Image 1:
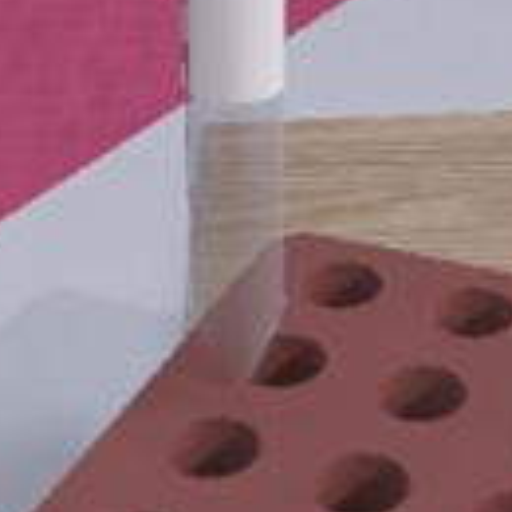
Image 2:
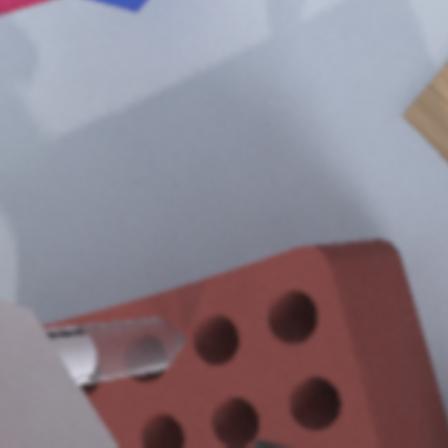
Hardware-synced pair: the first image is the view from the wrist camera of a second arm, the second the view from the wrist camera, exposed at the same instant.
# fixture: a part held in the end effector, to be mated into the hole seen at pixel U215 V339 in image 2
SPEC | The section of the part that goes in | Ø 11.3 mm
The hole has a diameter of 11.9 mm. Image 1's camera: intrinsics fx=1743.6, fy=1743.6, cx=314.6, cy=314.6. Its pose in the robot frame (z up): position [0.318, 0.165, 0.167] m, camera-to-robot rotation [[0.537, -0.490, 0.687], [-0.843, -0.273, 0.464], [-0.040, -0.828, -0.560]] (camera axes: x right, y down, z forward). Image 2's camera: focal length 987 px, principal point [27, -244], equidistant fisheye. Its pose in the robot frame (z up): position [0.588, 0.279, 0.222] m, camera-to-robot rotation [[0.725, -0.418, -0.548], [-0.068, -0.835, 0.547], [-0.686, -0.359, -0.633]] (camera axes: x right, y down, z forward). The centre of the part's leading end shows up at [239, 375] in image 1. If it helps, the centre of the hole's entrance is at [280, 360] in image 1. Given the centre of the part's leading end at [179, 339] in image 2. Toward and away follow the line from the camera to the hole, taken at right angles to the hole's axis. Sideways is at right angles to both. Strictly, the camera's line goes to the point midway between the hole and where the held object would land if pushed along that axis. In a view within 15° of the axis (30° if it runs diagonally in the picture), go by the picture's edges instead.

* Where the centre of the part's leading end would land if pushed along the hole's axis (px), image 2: [185, 338]
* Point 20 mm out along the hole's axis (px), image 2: [159, 349]
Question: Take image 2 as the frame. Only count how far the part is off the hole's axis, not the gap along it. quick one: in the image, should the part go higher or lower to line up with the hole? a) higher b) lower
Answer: b
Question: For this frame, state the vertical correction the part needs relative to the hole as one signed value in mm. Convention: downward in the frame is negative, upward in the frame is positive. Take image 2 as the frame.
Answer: -1.4 mm
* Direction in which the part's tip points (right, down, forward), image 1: [-0.01, 0.86, 0.50]
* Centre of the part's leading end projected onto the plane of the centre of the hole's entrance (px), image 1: [240, 389]
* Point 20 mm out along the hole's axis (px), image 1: [272, 227]
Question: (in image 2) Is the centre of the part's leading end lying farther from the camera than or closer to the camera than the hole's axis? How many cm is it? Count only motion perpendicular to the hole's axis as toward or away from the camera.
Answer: Farther, 0.77 cm
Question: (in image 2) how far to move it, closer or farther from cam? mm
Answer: closer, 7.7 mm
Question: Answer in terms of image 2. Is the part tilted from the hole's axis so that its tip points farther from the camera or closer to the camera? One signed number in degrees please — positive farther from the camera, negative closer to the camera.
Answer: 5
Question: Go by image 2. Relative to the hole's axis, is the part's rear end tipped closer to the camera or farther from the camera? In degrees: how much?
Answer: Closer, 5 deg
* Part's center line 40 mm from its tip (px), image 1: [233, 77]
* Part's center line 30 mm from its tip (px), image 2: [99, 352]
